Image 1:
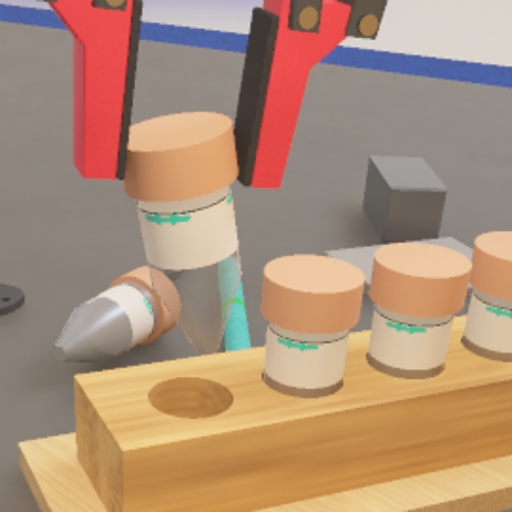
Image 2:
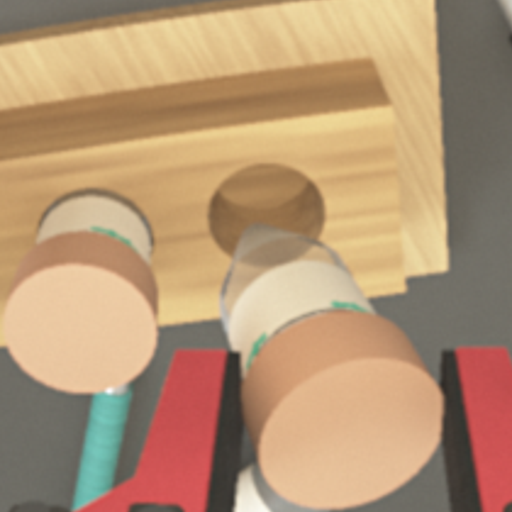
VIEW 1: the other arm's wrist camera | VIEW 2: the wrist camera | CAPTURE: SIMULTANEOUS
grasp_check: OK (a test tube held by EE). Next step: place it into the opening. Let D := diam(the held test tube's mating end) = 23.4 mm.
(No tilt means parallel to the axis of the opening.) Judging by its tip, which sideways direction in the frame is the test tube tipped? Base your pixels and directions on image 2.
Left

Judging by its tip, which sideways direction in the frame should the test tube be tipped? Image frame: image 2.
Right

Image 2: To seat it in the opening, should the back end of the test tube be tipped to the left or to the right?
left

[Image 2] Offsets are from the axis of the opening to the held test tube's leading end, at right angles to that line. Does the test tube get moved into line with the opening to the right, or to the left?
right

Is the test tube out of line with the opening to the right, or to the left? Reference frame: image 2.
left

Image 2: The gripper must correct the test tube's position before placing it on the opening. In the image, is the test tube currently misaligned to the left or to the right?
To the left

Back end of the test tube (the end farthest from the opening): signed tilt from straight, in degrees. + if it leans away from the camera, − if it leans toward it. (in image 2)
1.5°

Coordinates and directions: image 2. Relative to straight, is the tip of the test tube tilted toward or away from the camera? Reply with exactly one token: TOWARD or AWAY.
TOWARD

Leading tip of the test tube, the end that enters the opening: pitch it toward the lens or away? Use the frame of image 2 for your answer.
Away

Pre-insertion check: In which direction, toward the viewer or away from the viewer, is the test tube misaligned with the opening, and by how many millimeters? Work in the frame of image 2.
Toward the viewer, 5.3 mm

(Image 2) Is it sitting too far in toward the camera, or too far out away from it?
Too far in toward the camera

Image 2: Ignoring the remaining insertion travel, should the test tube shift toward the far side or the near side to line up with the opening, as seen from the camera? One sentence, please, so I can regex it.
It should shift toward the far side.
